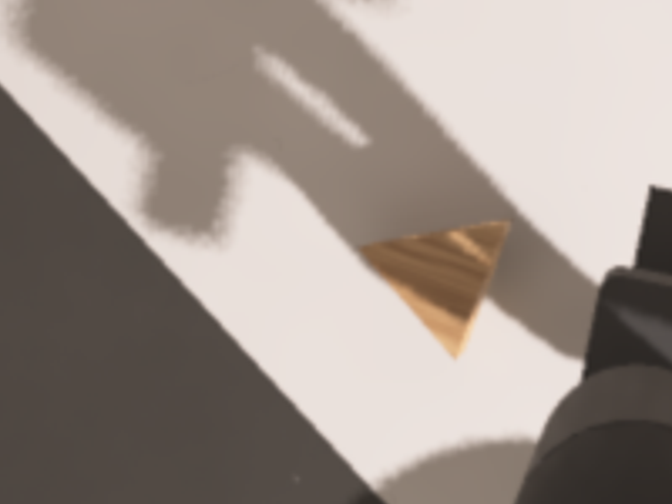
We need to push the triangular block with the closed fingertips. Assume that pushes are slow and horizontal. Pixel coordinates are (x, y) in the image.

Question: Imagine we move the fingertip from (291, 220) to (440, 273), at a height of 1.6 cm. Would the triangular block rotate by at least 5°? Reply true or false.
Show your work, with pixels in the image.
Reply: In the image, it goes mostly right.
The center of mass is at (444, 273).
The push's line passes through the center of mass.
Pushing right, through the center of mass, slides it with almost no turn.
Answer: false
